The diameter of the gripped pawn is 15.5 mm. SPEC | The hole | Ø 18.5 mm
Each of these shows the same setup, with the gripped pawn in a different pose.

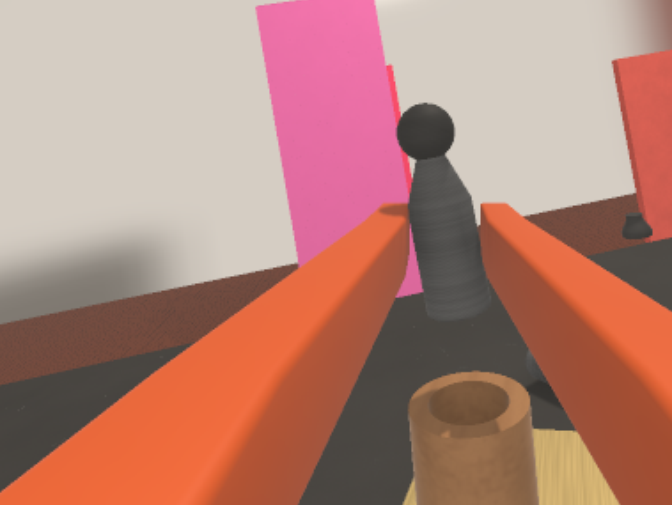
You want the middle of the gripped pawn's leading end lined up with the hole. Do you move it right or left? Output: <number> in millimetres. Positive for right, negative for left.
0.2
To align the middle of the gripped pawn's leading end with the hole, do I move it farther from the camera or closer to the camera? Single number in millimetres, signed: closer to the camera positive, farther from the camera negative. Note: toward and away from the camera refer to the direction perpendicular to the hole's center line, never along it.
5.1
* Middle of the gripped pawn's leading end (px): x=459, y=308
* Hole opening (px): x=468, y=401

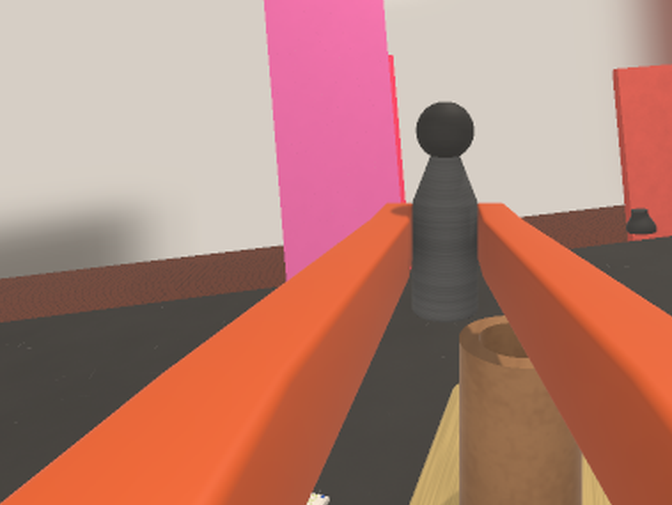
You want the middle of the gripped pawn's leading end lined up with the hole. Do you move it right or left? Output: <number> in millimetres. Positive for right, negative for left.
17.2
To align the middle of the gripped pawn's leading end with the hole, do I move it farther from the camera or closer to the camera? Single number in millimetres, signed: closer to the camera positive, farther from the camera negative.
3.8
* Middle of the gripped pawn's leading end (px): x=445, y=310
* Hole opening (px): x=519, y=339

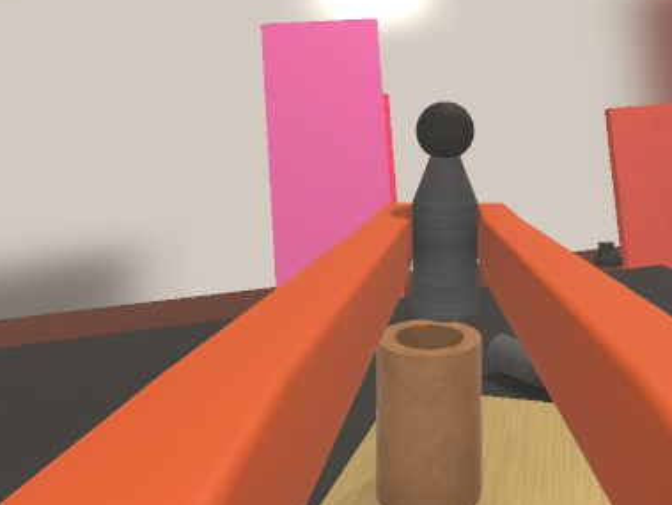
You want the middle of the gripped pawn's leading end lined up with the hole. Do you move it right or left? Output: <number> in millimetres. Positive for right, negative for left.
-3.9
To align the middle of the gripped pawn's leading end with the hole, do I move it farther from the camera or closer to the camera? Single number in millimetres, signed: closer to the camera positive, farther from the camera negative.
-16.7
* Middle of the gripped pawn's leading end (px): x=445, y=310
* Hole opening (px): x=429, y=336

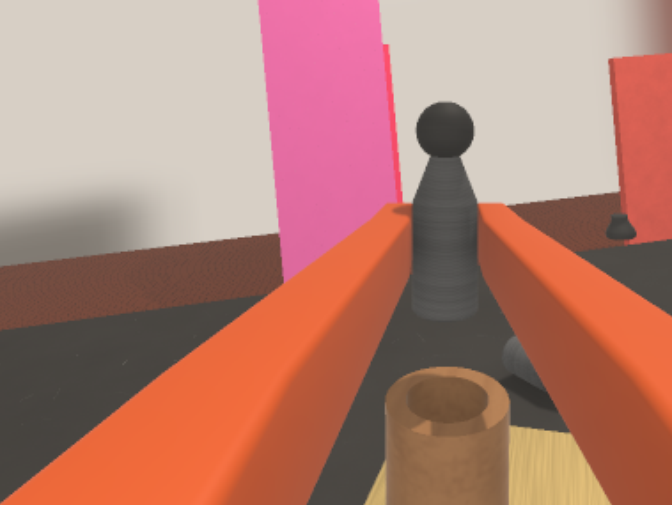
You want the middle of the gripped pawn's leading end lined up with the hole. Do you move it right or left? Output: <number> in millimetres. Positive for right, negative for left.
0.4
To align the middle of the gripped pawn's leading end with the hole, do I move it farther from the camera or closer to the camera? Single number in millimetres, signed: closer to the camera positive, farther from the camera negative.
7.9
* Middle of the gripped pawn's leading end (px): x=445, y=310
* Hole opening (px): x=447, y=397

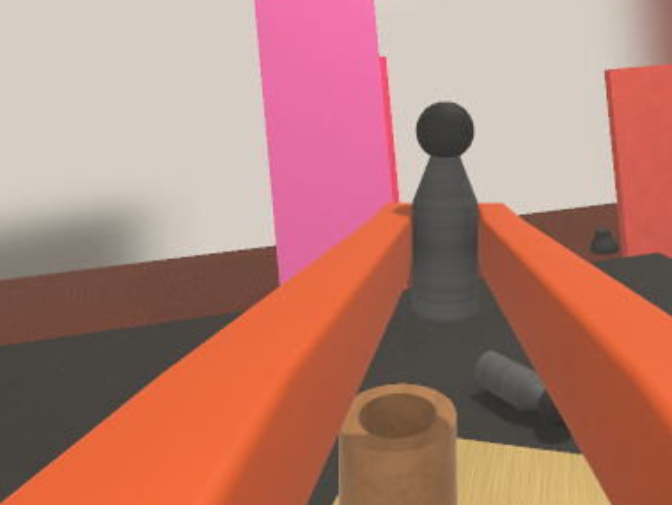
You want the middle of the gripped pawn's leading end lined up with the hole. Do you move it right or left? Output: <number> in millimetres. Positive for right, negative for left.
-11.3
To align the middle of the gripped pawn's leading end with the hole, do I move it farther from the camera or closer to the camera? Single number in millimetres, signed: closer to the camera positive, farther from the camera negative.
0.6
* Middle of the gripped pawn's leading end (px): x=445, y=310
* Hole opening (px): x=397, y=414

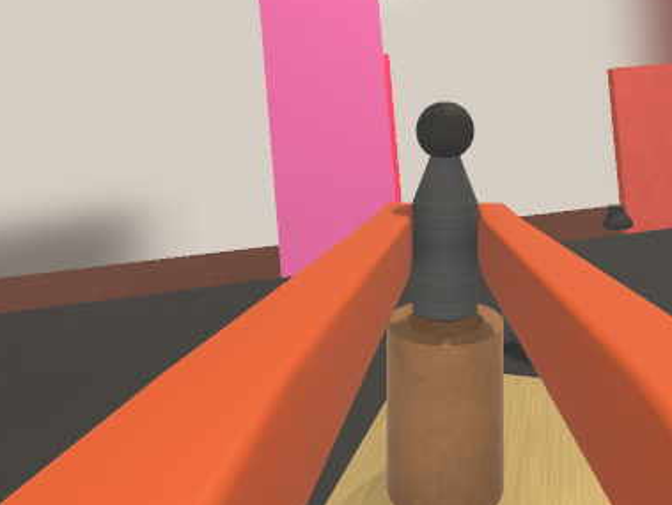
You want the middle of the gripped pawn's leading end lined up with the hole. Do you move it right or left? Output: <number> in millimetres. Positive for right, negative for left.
0.0
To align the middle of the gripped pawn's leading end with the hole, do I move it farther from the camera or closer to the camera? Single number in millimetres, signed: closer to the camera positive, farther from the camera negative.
0.0
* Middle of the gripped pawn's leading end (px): x=445, y=310
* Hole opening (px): x=445, y=320

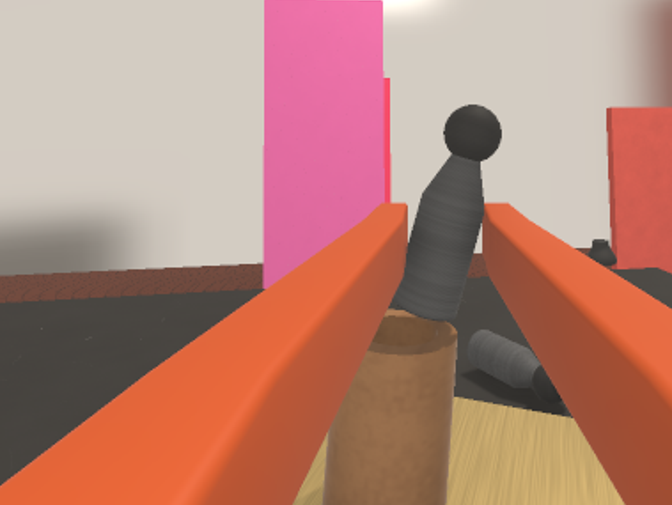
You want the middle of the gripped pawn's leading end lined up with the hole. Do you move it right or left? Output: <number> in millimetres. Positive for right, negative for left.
-5.8
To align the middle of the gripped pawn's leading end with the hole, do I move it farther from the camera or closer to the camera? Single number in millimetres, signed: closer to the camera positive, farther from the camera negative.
3.7
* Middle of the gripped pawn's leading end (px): x=424, y=307
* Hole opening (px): x=397, y=329

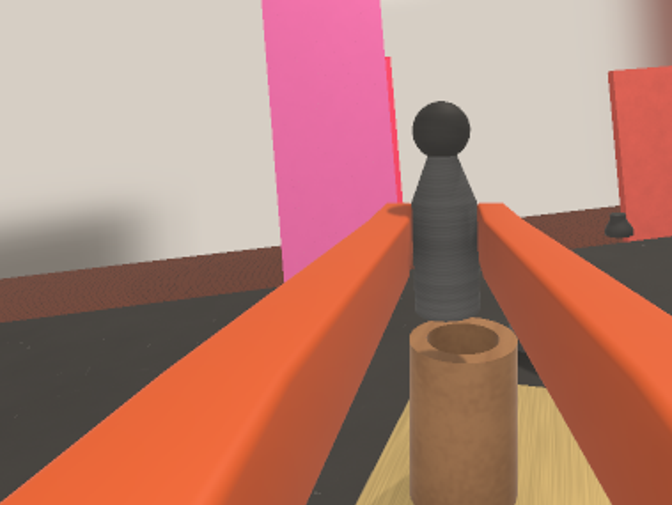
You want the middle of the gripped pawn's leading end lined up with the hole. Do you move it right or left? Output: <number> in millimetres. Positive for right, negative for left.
3.7
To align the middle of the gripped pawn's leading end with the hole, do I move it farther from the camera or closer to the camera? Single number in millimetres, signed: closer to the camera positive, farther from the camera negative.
-11.0
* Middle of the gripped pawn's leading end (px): x=447, y=310
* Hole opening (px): x=463, y=337
